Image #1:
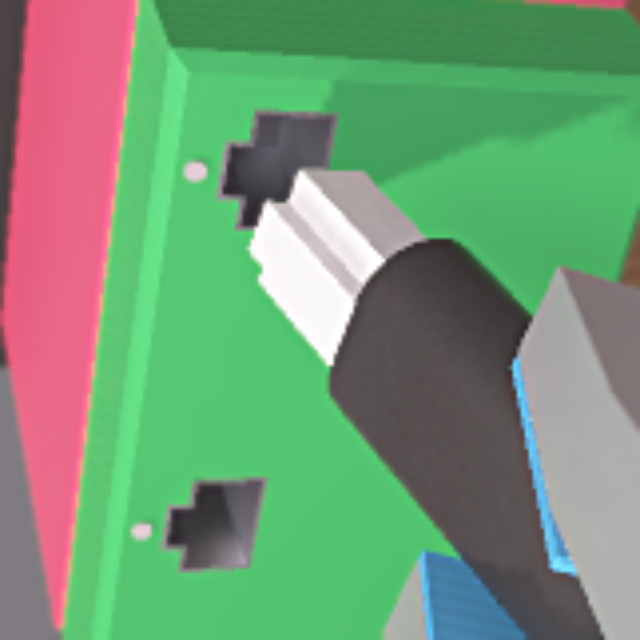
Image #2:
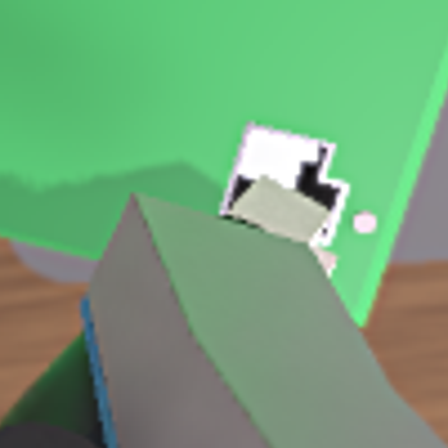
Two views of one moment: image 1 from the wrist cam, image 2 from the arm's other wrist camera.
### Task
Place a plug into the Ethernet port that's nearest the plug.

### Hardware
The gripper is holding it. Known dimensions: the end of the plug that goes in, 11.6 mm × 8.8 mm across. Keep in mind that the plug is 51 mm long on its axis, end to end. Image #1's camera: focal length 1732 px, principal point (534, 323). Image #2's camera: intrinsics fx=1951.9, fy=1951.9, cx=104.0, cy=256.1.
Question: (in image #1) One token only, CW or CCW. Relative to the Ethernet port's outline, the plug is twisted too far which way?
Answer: CW
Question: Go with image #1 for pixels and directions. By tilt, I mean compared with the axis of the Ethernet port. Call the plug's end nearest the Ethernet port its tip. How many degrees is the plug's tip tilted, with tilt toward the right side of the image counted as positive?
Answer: -13°
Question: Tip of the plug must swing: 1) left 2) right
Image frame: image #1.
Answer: 2
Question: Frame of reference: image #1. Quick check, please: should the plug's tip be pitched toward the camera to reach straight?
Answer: No
